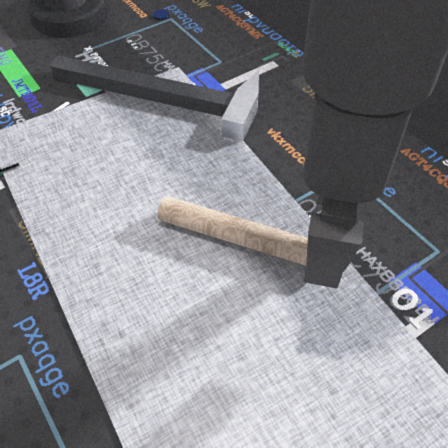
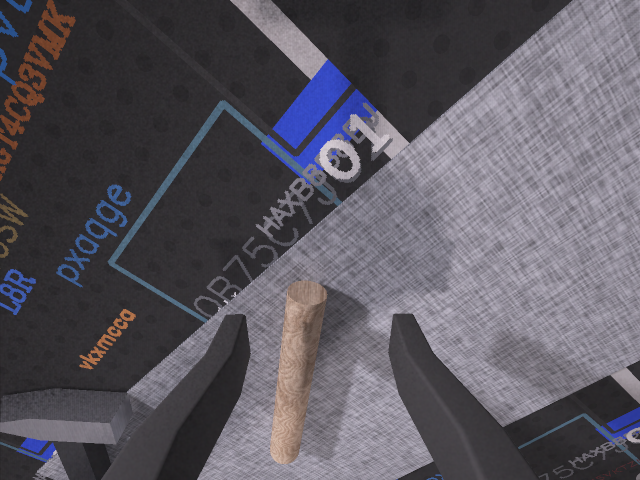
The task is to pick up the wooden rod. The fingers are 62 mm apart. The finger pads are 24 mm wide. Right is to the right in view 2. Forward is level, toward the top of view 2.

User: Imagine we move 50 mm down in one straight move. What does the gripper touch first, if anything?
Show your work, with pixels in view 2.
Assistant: Path of the gripper's tip: (319, 335) to (319, 272)
Height above the table: 41 mm to -8 mm
After 43 mm, a finger hits the table at (377, 262).
Answer: The table

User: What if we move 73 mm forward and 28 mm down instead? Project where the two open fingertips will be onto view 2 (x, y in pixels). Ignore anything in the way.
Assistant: (243, 153) and (394, 152)

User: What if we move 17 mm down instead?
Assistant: (254, 310) and (383, 309)

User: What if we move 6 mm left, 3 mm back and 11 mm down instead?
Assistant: (241, 324) and (373, 323)
